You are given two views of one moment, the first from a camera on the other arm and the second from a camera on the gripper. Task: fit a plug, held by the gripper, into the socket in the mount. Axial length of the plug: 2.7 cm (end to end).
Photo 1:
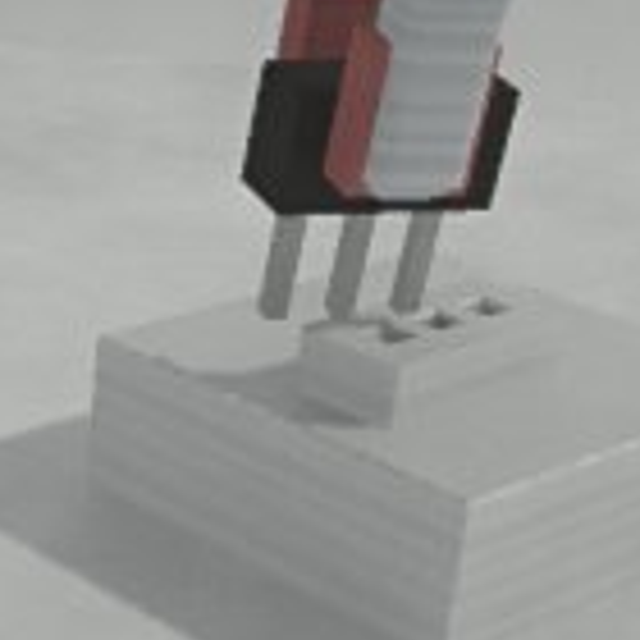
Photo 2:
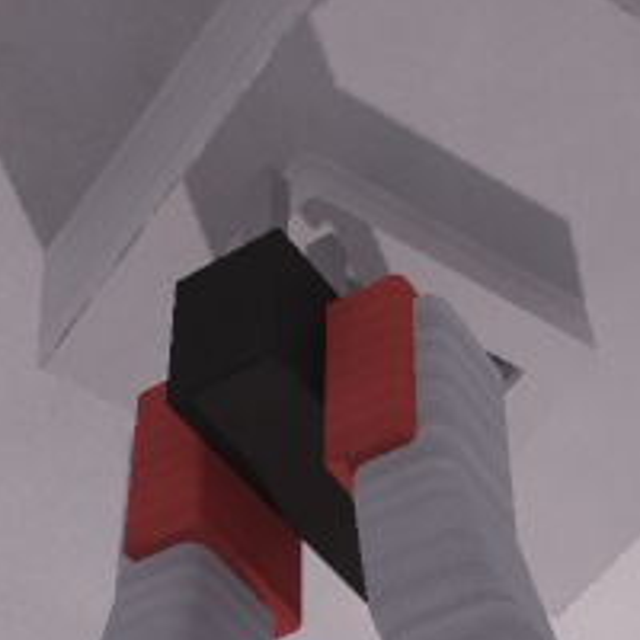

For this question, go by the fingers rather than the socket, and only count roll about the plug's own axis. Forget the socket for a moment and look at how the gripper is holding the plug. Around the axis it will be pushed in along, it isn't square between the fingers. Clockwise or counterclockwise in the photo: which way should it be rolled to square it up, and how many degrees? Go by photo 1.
clockwise, 3 degrees
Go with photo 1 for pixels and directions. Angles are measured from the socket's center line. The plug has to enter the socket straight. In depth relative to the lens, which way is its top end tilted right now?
Toward the lens
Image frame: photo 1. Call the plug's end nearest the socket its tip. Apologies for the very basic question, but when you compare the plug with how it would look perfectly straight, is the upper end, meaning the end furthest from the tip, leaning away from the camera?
No
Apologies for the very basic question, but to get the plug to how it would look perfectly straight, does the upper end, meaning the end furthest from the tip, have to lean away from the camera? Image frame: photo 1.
Yes
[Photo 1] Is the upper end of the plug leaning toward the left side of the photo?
No
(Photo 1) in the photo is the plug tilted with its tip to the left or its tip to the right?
left
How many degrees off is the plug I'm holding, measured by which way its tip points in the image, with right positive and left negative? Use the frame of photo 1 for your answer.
-5°
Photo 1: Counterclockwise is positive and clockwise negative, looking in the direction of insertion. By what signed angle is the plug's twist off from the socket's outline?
-21°
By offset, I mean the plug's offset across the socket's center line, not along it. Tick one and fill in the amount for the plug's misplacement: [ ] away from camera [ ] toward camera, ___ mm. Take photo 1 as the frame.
Toward camera, 7 mm
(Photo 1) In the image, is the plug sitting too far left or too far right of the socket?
Left
